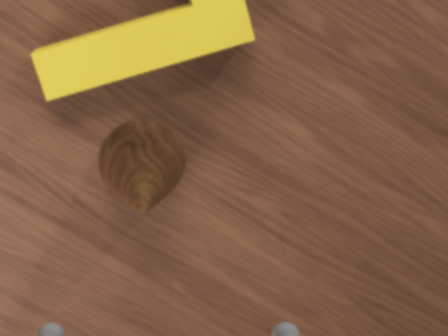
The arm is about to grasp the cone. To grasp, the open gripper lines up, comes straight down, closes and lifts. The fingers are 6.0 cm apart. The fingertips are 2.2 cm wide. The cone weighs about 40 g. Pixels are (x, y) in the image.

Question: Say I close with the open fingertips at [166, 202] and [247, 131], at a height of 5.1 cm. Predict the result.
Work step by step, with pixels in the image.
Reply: Way in: a finger hits the cone at [148, 211].
Answer: A finger hits the cone on the way in.
